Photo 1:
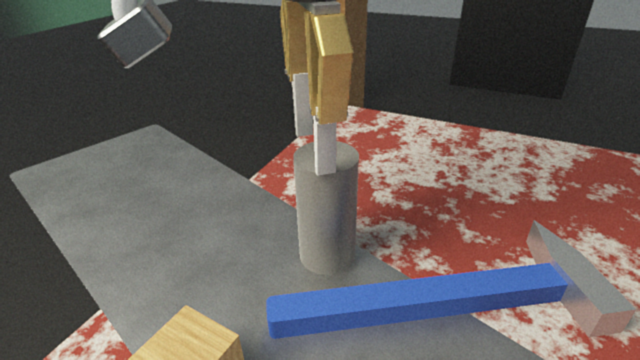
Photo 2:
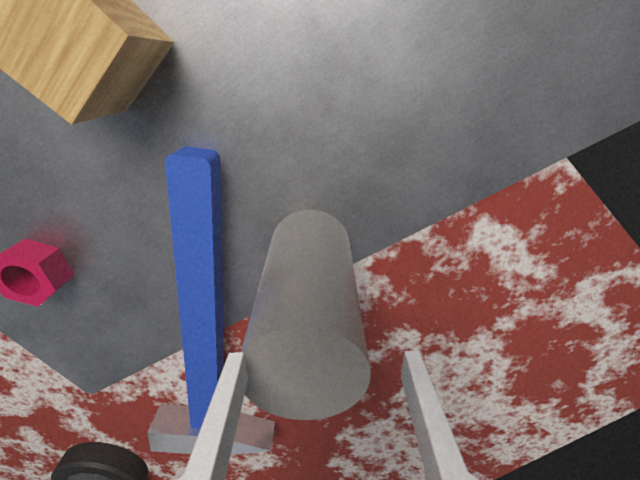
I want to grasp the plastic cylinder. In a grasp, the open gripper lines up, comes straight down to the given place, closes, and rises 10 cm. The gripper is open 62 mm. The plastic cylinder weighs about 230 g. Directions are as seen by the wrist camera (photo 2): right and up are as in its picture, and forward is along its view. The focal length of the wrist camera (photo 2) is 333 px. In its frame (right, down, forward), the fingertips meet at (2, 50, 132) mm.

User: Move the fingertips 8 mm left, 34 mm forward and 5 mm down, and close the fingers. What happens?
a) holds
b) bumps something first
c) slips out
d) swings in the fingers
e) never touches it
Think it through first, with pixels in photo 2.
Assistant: Open fingertips: (245, 350) and (369, 349)
Their height above the table: 85 mm
Way in: clear.
The fingers overlap it by 27 mm from their tips.
Width at the pads: 53 mm
Once gripped, the pads press on it about 10° from head-on.
Weight: about 230 g
Center of mass: (308, 294), 13 mm horizontally from the middle of where it's gripped
The pads can hold that.
Answer: a

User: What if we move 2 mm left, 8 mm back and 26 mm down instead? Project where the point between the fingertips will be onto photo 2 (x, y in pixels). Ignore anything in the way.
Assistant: (318, 443)
